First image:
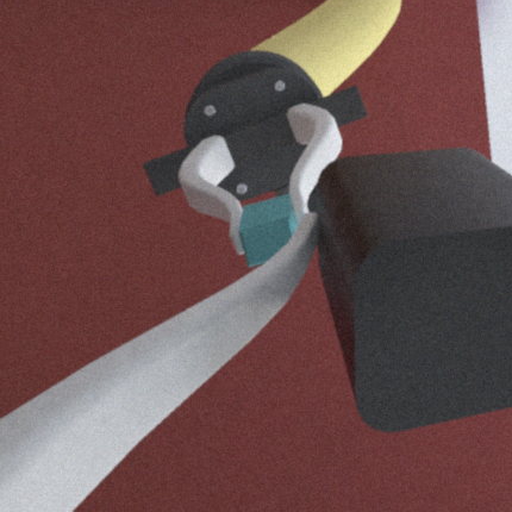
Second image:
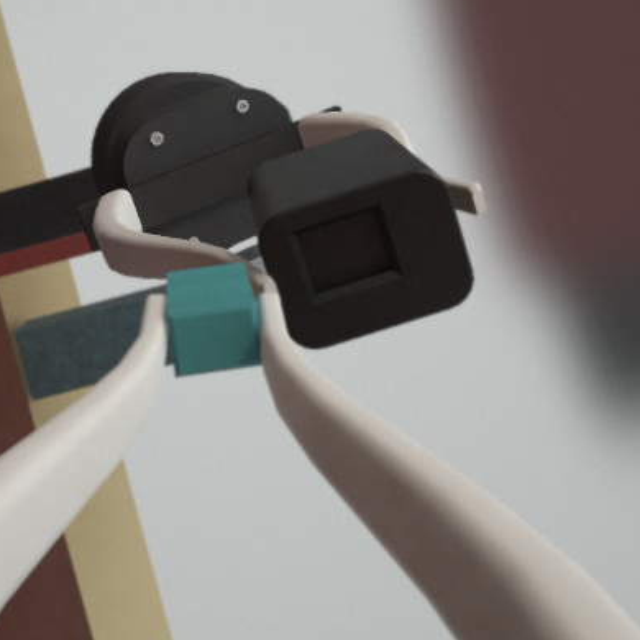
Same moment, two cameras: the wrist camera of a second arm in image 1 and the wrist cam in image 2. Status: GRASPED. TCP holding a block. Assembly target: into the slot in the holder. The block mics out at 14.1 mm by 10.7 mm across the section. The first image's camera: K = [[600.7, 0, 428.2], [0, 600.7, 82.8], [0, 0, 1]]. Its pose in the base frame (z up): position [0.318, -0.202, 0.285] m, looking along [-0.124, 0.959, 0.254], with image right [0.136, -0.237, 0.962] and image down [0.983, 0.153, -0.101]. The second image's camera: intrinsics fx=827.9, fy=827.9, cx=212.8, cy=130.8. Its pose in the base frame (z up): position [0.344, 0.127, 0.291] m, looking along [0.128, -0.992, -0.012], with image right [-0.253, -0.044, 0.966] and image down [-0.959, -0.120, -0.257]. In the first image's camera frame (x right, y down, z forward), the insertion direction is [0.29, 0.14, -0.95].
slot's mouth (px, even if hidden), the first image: [389, 229]
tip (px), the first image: [269, 243]
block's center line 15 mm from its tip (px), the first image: [270, 224]
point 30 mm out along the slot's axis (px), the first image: [365, 191]
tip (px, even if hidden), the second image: [208, 293]
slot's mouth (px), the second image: [345, 255]
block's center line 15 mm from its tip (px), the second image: [212, 322]
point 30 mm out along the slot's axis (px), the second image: [373, 309]
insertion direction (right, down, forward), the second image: [-0.01, -0.17, 0.98]
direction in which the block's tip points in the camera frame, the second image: [-0.05, -0.12, 0.99]
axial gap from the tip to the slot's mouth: 24.6 mm
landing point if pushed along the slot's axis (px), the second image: [208, 251]
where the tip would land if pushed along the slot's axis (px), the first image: [273, 284]
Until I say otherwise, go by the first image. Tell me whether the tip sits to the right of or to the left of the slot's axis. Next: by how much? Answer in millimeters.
29.5 mm left
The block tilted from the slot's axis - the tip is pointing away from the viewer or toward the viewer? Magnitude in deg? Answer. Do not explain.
3 degrees toward
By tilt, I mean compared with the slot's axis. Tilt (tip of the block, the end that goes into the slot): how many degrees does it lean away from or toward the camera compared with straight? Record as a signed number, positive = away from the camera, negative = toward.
-3°
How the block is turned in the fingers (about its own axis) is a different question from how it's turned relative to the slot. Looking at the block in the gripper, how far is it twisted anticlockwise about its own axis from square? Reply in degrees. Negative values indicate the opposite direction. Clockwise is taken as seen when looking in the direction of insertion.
7
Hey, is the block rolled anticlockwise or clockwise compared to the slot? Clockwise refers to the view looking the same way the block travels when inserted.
clockwise
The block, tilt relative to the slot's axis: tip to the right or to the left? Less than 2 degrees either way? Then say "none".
left
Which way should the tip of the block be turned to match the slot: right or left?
Right
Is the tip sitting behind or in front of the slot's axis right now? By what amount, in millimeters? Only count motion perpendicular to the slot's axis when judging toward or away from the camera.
2.2 mm behind
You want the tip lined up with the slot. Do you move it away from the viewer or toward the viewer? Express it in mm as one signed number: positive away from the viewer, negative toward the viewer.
-2.2
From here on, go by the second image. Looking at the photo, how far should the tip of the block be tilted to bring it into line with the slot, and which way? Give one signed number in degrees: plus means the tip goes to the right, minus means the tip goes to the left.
3°
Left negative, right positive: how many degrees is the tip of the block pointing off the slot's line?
-3°
